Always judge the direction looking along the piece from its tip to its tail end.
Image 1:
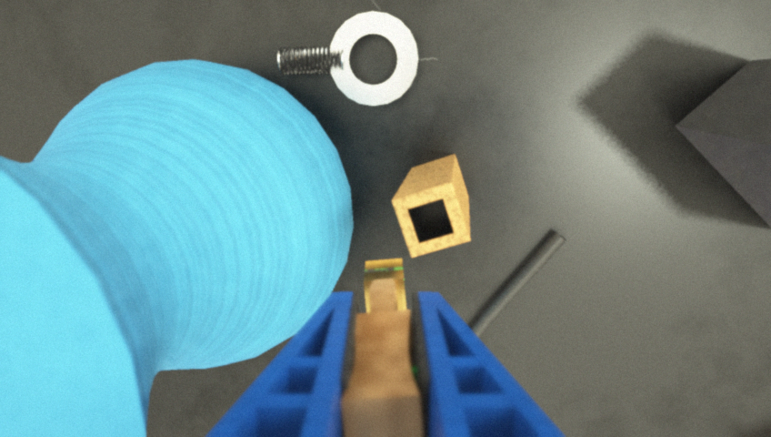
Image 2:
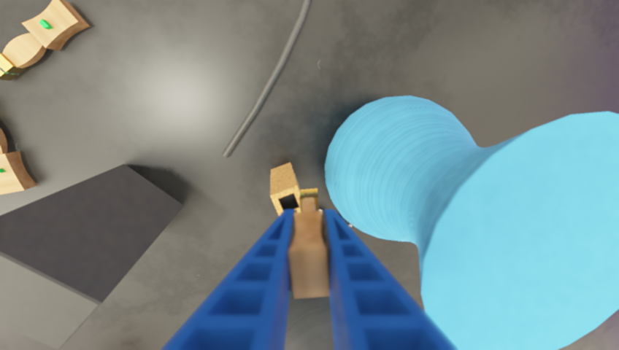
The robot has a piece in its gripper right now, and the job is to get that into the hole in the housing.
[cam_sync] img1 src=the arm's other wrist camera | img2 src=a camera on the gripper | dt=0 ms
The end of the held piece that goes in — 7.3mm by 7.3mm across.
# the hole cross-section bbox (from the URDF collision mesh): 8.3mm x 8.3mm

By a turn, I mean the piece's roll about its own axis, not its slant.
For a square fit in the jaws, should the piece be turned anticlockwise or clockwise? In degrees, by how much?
anticlockwise, 5°

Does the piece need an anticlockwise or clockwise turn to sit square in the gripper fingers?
anticlockwise
